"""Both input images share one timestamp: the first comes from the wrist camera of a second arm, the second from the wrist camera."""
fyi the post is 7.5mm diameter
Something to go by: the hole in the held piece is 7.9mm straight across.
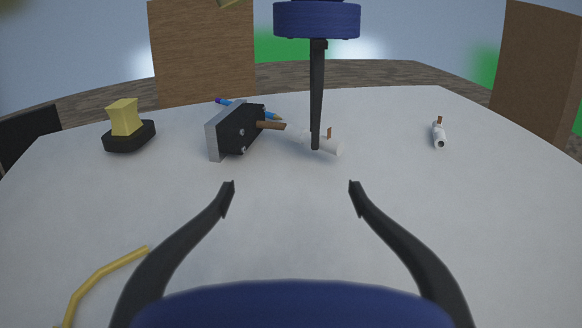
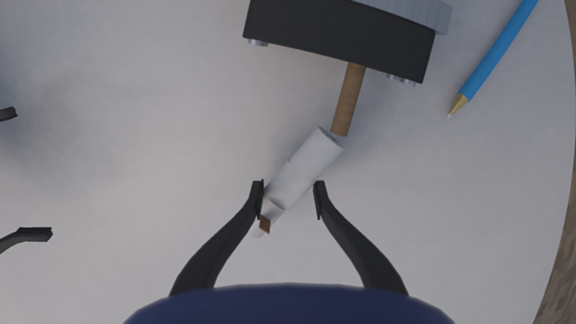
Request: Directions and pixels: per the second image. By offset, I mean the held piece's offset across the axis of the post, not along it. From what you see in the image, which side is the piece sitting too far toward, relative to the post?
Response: The left

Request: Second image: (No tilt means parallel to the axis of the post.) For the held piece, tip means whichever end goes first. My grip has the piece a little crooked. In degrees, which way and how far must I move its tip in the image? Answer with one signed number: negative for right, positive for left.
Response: 25°

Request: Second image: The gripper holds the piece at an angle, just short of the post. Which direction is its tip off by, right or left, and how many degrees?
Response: Right, 25 degrees

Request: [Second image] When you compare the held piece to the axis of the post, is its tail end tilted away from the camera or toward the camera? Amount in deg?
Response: 7° toward

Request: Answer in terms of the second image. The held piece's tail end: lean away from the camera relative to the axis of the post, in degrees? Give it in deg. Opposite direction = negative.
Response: -7
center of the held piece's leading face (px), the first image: [288, 131]
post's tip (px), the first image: [285, 126]
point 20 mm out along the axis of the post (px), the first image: [305, 129]
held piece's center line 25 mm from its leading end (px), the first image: [309, 138]
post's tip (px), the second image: [338, 133]
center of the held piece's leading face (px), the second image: [331, 137]
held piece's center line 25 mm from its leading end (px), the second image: [294, 178]
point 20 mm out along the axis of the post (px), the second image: [326, 176]
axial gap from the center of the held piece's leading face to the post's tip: 3 mm
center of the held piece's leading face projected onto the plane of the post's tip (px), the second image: [333, 130]
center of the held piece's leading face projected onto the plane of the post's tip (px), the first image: [285, 130]
